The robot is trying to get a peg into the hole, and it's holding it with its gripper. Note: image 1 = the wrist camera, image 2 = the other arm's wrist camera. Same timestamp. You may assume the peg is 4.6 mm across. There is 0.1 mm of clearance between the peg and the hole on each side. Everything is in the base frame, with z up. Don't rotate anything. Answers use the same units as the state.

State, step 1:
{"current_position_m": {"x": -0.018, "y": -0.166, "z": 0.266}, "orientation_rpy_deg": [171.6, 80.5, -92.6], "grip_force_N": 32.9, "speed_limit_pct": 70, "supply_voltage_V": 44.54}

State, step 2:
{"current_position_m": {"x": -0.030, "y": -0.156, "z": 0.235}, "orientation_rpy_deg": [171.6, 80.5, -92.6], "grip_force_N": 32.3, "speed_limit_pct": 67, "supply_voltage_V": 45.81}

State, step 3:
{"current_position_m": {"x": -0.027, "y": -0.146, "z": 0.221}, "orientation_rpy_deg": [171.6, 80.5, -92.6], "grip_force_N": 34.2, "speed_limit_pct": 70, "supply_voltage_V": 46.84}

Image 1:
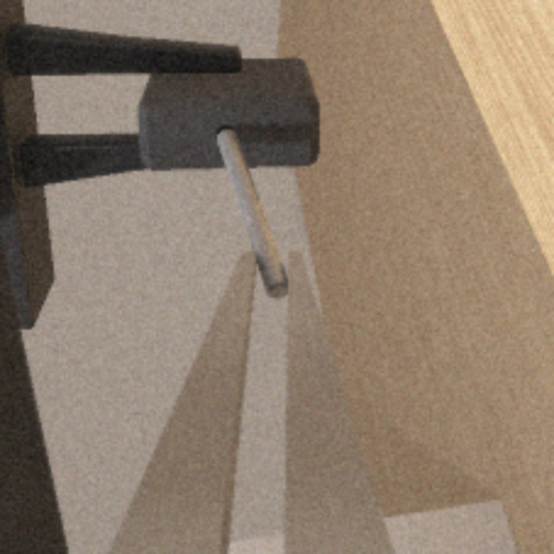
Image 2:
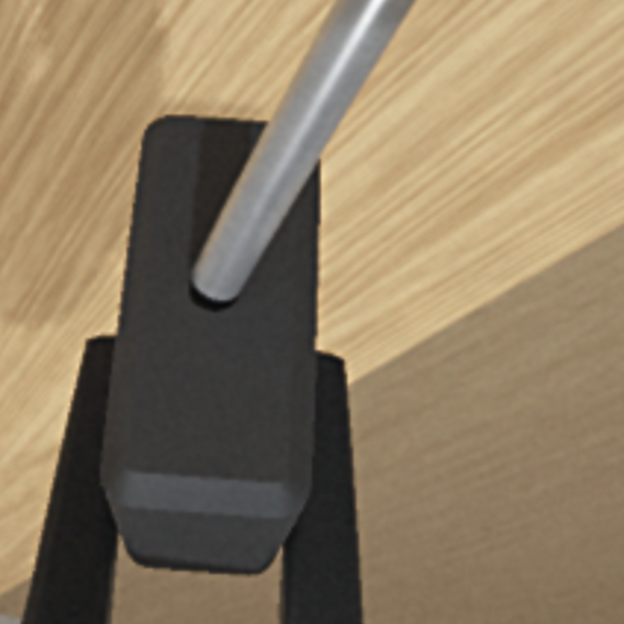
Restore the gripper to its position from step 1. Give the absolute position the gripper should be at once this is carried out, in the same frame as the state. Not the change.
{"x": -0.018, "y": -0.166, "z": 0.266}
